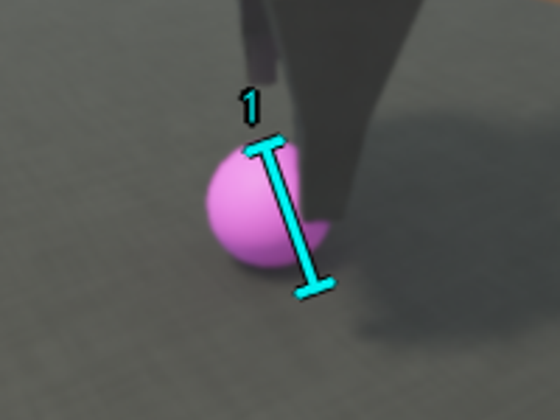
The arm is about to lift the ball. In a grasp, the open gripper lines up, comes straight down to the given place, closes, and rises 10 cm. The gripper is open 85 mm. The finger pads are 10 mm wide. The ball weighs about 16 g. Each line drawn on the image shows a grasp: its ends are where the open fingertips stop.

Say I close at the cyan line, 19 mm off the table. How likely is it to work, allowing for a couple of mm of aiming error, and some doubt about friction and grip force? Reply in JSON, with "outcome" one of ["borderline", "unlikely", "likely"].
{"outcome": "likely"}
